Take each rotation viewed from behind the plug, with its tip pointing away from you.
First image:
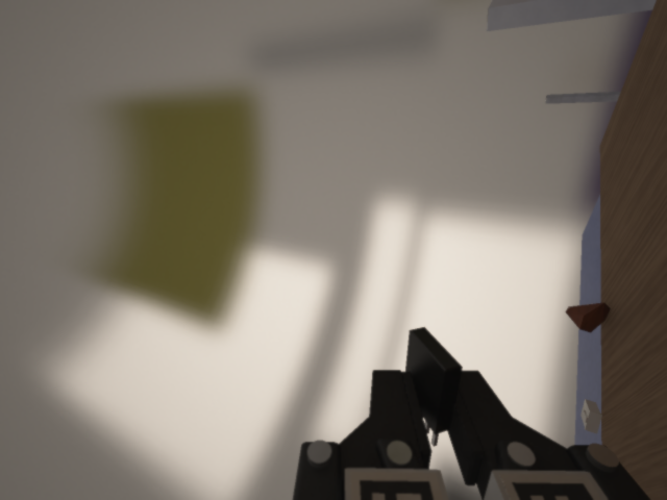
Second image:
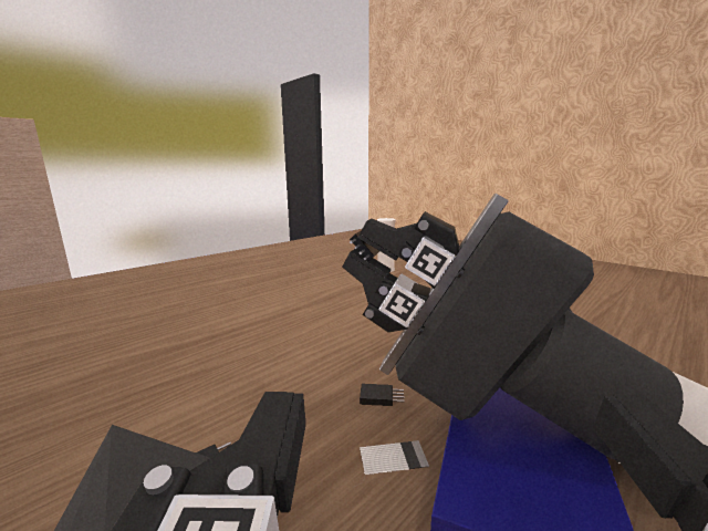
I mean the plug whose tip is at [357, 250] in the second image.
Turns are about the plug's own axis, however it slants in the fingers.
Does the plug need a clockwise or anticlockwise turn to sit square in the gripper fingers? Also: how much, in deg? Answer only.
Clockwise, 19 degrees
